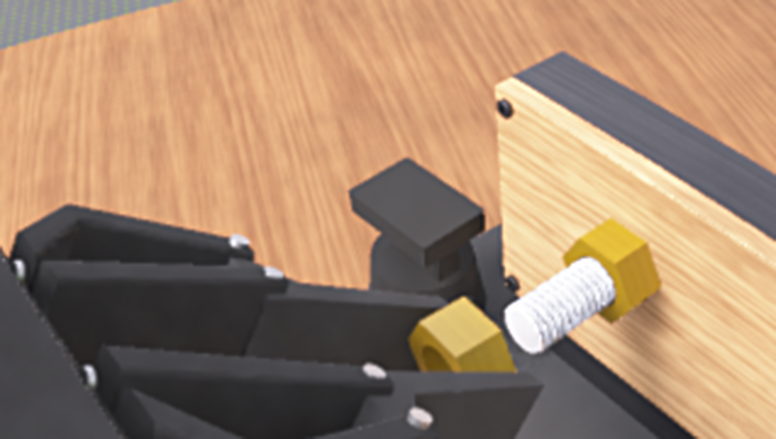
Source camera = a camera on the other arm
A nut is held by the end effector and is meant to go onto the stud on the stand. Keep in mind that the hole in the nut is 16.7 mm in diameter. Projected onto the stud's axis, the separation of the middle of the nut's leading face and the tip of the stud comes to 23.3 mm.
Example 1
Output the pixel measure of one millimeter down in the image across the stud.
3.5
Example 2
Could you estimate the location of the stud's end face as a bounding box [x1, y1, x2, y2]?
[505, 308, 539, 352]
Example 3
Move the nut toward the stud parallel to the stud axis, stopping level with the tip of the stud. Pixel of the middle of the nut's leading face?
(552, 303)
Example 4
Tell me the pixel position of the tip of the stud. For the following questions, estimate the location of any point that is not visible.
(522, 330)
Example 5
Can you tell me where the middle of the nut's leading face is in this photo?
(485, 348)
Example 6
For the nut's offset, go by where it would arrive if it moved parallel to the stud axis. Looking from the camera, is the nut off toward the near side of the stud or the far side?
Near side
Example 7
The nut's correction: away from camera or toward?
Away from the camera.
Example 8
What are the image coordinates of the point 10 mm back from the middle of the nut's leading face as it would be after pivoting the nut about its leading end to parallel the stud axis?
(454, 368)
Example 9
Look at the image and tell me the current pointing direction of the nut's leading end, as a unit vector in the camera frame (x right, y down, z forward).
[0.80, -0.47, 0.39]
